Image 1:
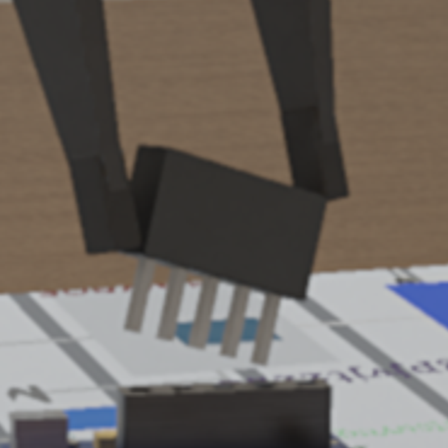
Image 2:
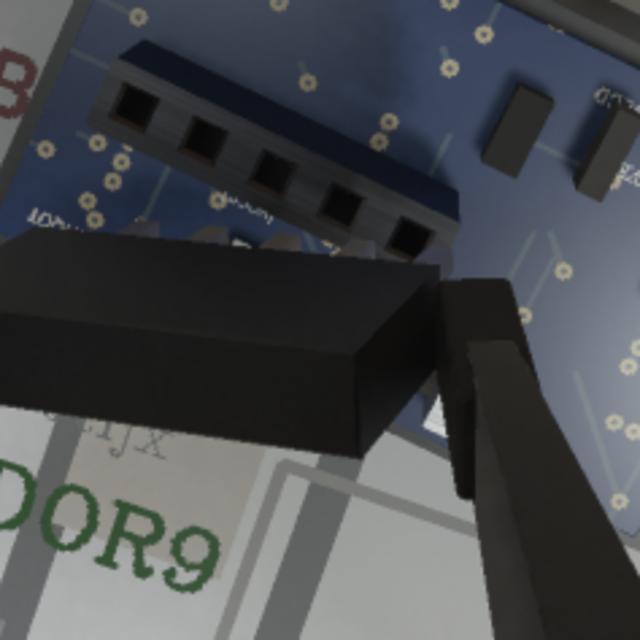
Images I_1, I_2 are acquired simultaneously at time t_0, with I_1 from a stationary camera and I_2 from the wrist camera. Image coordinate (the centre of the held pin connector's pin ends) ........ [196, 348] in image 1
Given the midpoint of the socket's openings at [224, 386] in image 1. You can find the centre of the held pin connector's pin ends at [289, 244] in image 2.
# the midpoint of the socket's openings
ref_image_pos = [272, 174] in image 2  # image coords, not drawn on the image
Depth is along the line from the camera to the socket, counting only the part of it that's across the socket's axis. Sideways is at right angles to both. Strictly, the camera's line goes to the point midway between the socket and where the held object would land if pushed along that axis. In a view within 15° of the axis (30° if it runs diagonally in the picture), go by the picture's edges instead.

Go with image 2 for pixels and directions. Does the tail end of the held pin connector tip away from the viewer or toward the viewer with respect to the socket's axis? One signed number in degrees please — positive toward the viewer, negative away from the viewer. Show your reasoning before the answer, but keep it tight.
Leading end at [289, 244]
30 mm back along its center line: [144, 355]
If it were straight, that would be at [253, 344]
The difference has a component of 59.3 px away from the viewer
At about 11.52 px/mm, that's 59.3 / 11.52 = 5.1 mm
Its tail end leans asin(5.1 / 30) = 10° that way, so its leading end points toward the viewer
So: -10
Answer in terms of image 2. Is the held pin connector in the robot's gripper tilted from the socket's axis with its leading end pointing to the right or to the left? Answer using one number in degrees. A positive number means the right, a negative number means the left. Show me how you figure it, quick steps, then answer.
Leading end at [289, 244]
30 mm back along its center line: [144, 355]
If it were straight, that would be at [253, 344]
The difference has a component of 96.7 px to the left
At about 12.2 px/mm, that's 96.7 / 12.2 = 7.9 mm
Its tail end leans asin(7.9 / 30) = 15° that way, so its leading end points to the right
So: 15
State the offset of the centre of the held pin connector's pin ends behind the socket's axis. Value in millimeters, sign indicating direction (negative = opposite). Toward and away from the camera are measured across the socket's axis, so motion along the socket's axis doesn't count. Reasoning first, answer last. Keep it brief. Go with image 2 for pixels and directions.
Image 2: leading end at [289, 244], socket at [272, 174]
Image 1: leading end at [196, 348], socket at [224, 386]
Let g be the gap along the axis, d the offset away from image 2's camera, and s the offset to the right in image 2
s ≈ 4.4 mm
In image 2 it looks 5.6 mm out along the axis: 0.25 g + 0.97 d - 0.05 s = 5.6
In image 1 it looks 7.0 mm out along the axis: 0.98 g + 0.19 d - 0.06 s = 7.0
Solving: g = 6.6 mm, d = 4.3 mm
So: 4.3
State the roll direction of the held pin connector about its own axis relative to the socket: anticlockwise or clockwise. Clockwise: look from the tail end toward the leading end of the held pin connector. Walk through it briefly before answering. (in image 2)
Across its leading end, its midline runs from [289, 233] to [290, 255]
Matched to the socket, that would run from [294, 234] to [285, 254]
So it's rolled about 27° anticlockwise
So: Anticlockwise
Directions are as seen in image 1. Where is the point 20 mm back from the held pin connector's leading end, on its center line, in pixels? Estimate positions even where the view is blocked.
[218, 244]
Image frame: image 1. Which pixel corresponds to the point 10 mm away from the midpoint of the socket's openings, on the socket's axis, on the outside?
[224, 333]
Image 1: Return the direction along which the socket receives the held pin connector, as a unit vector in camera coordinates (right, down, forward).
[0.00, 0.96, 0.27]
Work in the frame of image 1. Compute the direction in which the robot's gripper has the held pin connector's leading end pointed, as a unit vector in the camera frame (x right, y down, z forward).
[-0.21, 0.98, 0.03]
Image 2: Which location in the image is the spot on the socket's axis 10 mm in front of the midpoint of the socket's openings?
[261, 197]
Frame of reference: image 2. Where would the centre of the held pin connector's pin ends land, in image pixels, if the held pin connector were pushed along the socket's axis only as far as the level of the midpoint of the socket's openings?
[295, 227]
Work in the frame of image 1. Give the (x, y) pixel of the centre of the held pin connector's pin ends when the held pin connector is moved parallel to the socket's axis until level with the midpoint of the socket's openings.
[196, 383]
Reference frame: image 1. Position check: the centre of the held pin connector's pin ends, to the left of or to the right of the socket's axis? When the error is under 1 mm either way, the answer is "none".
Left
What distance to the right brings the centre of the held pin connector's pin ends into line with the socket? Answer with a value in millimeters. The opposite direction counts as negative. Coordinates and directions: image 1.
5.4
